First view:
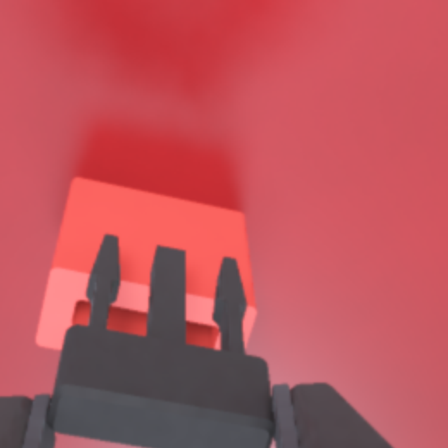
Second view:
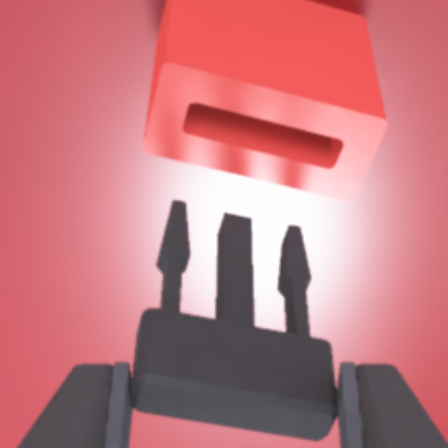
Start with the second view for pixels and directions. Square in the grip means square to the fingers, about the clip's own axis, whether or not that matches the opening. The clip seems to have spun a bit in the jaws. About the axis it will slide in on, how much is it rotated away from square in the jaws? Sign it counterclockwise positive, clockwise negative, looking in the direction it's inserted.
-15°
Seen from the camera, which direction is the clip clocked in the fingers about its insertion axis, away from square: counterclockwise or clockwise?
clockwise
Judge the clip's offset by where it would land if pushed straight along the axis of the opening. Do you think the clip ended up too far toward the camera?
No
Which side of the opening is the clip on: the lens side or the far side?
the far side
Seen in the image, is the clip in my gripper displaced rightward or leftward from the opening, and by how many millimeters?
Leftward, 5.2 mm
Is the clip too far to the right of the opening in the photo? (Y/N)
N
